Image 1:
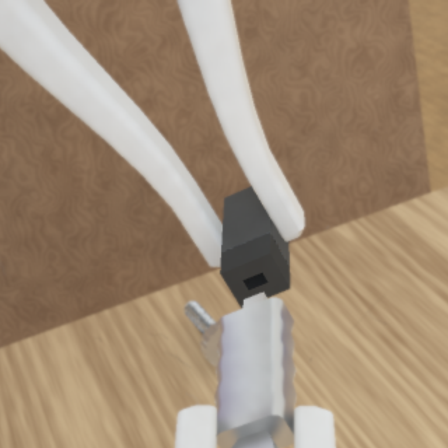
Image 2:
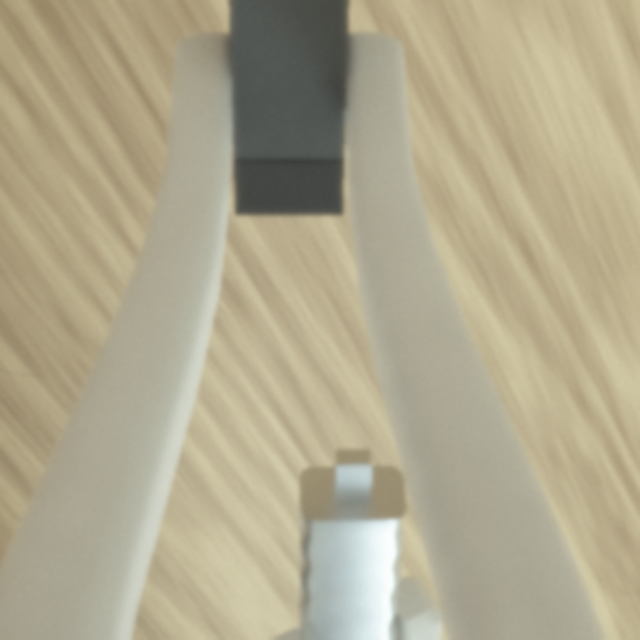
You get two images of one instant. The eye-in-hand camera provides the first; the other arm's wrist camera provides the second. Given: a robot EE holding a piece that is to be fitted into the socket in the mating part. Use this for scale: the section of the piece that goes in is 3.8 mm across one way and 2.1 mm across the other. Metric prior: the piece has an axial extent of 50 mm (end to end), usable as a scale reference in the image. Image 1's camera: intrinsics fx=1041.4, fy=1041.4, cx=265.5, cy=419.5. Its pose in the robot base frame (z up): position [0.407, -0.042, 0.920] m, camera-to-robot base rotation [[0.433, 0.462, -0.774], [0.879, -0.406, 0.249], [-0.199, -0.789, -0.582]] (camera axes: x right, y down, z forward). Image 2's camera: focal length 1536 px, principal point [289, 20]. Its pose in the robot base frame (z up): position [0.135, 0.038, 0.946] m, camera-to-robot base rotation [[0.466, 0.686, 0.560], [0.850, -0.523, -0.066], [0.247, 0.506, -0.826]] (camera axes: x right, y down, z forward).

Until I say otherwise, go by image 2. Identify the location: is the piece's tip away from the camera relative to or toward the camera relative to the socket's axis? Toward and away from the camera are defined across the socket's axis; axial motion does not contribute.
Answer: toward

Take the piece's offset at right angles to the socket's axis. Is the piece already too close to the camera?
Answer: Yes

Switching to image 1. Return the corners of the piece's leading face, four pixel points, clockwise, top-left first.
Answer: [243, 299], [263, 291], [269, 301], [248, 308]

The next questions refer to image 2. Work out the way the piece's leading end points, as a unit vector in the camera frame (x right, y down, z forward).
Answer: [0.00, -0.79, -0.61]

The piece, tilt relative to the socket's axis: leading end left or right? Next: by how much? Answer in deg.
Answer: 0°

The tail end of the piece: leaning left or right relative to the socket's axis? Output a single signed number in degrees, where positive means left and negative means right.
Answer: 0

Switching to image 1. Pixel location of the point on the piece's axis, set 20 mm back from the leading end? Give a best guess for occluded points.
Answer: [255, 377]

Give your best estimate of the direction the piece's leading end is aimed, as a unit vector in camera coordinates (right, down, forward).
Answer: [0.00, -0.67, 0.74]

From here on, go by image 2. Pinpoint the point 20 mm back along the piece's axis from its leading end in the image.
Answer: [349, 565]

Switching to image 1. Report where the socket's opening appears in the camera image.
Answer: [255, 281]

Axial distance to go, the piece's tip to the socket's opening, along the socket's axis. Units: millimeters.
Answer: 27.3 mm

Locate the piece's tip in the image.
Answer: [256, 300]

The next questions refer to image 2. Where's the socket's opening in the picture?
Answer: [289, 184]

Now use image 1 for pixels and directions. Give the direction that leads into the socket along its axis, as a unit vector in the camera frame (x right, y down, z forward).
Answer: [0.00, -0.67, 0.74]

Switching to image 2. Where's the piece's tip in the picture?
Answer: [353, 457]

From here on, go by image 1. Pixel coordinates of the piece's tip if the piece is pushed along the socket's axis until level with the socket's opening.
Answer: [257, 214]

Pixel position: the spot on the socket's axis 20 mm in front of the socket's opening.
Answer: [254, 344]

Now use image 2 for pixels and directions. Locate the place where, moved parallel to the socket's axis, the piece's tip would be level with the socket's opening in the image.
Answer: [361, 280]

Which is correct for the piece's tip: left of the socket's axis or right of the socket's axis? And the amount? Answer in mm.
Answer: 7.4 mm right

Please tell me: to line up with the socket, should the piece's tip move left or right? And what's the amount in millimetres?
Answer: 7.4 mm left

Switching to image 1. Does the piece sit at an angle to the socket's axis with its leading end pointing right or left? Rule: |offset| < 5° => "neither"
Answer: neither
